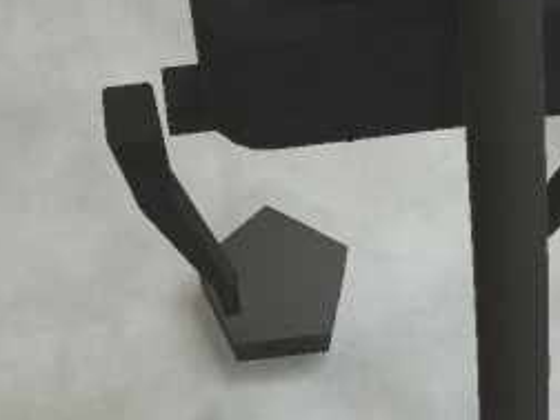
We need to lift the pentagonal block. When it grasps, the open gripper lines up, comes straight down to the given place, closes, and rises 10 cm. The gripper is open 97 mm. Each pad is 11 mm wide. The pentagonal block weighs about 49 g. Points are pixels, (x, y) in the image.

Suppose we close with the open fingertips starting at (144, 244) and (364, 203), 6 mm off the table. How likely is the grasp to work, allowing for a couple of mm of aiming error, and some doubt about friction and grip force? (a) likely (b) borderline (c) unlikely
c
